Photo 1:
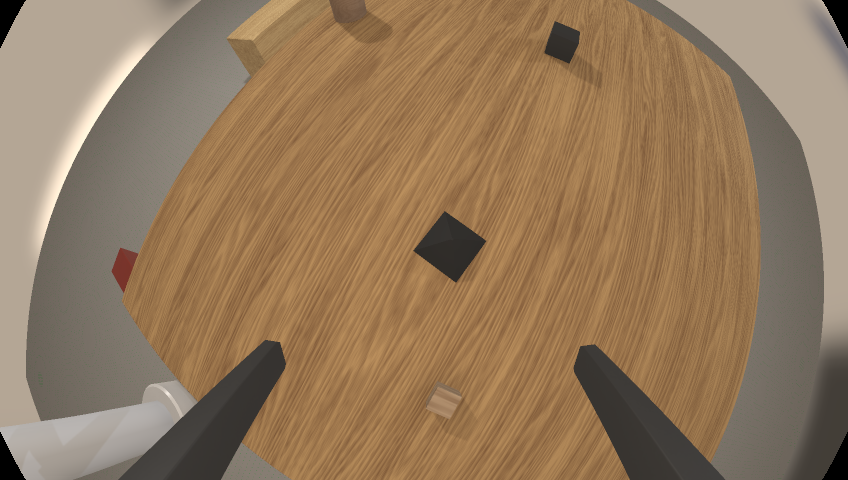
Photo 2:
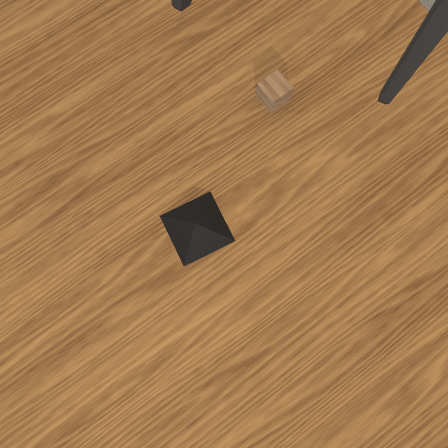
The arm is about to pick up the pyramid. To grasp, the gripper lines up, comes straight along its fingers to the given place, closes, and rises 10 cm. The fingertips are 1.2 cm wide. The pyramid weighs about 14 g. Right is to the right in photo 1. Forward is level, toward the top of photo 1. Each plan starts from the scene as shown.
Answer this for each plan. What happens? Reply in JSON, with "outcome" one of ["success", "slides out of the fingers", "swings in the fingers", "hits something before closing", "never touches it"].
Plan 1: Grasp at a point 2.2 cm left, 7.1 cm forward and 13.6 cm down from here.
{"outcome": "hits something before closing"}
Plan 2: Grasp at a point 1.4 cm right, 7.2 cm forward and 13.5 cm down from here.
{"outcome": "slides out of the fingers"}
